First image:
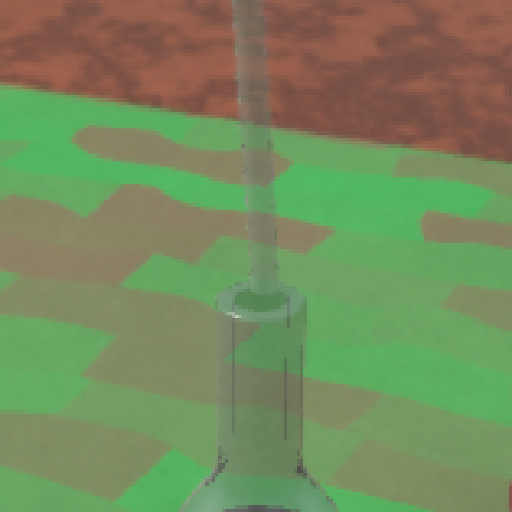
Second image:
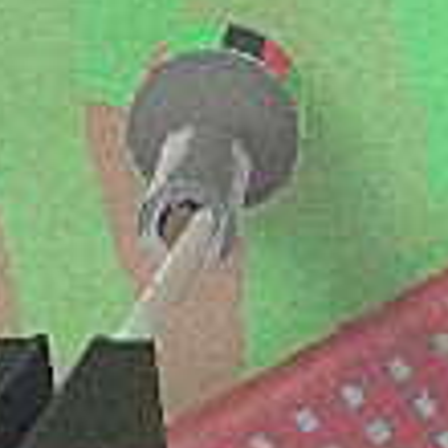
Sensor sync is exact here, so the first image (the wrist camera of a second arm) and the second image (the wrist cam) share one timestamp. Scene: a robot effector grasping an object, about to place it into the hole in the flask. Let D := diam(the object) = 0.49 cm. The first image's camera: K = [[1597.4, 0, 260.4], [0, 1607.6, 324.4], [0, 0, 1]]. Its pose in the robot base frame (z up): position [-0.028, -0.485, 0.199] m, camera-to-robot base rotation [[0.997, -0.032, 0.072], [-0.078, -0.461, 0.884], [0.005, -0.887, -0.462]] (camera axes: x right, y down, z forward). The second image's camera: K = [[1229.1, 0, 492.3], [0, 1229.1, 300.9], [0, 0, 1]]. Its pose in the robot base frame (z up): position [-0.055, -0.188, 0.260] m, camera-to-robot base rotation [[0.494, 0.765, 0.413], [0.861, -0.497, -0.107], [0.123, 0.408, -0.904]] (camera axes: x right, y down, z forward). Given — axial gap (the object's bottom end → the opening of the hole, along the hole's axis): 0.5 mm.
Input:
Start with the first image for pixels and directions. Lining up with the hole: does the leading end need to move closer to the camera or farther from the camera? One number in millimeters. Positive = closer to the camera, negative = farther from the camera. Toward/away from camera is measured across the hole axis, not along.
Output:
+3.3

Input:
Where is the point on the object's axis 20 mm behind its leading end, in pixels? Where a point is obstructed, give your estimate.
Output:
(259, 184)

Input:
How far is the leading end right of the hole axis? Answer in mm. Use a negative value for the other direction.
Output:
+0.7

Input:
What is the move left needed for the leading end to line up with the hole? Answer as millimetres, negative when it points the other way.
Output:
+0.7

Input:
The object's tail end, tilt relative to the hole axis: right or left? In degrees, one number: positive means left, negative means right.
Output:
+3

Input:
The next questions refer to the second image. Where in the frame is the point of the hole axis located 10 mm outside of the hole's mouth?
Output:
(180, 252)

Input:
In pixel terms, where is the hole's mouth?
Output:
(187, 228)

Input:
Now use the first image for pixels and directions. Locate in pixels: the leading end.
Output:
(265, 287)

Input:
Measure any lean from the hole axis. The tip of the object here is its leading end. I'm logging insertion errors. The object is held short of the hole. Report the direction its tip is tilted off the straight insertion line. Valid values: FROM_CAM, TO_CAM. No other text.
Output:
FROM_CAM

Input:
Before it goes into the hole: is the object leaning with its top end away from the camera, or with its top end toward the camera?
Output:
toward

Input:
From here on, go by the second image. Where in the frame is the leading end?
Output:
(208, 224)

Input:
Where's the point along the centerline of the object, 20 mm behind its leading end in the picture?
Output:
(178, 273)

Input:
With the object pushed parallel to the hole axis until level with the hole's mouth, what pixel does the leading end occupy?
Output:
(208, 223)

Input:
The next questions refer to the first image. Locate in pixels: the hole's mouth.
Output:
(260, 298)

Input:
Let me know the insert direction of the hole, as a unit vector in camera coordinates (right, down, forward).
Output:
[-0.01, 0.89, 0.46]

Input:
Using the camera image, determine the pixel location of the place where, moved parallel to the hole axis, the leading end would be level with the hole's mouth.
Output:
(265, 290)

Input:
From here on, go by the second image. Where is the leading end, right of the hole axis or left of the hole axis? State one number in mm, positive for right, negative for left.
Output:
+2.9

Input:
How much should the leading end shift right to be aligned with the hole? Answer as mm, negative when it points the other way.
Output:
-2.9

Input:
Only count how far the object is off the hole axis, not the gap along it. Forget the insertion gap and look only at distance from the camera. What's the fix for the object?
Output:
Move it away from the camera.

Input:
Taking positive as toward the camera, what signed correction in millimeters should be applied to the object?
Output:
-1.8 mm
